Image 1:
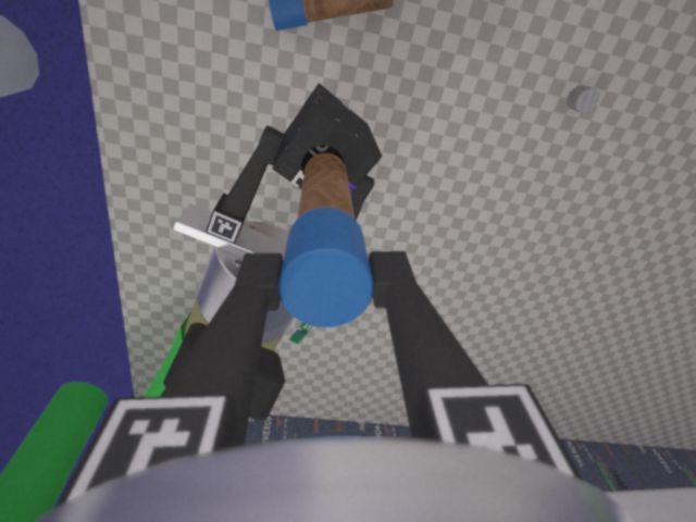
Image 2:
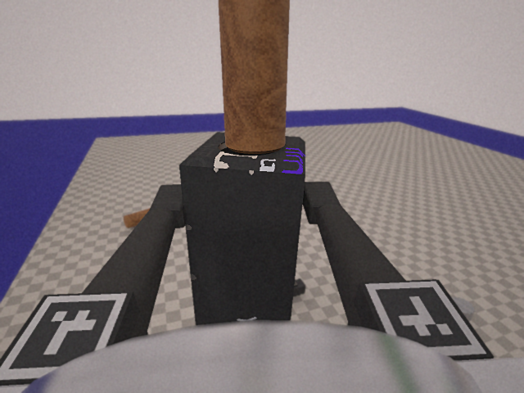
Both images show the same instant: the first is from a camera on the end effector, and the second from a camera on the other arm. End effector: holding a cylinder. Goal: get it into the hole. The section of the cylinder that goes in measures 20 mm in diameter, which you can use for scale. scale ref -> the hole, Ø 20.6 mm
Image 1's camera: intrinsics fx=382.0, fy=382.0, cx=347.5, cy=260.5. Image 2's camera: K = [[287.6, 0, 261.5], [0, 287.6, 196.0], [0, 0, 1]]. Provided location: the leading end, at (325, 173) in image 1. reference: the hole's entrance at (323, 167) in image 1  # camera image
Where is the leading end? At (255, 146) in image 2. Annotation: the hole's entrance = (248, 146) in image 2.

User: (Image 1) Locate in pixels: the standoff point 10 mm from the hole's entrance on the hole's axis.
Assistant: (323, 174)
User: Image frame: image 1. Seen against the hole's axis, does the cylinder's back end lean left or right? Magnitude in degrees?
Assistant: 0 degrees
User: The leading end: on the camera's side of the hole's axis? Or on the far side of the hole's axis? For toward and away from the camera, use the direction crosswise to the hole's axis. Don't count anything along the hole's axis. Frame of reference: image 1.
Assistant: Far side
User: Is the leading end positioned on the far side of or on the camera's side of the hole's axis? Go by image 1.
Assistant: Far side
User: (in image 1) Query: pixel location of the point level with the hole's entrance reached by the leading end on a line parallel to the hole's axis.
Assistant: (325, 173)
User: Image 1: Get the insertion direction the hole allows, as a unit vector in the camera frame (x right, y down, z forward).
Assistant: [-0.06, -0.53, 0.85]
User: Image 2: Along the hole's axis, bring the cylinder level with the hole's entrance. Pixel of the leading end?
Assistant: (255, 148)
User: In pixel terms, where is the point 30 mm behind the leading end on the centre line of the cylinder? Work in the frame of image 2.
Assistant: (254, 46)
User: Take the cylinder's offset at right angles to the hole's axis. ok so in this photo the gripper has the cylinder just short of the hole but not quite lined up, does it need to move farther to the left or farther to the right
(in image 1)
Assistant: farther to the left
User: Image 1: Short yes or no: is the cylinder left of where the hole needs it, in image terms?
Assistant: No
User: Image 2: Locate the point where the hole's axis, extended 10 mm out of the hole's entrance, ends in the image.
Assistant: (248, 117)
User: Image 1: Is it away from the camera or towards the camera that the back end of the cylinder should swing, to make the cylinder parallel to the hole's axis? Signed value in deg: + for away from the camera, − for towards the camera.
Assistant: 3
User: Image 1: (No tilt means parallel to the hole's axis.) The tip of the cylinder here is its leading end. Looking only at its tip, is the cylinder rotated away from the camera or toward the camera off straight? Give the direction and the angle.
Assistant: Away from the camera, 3°
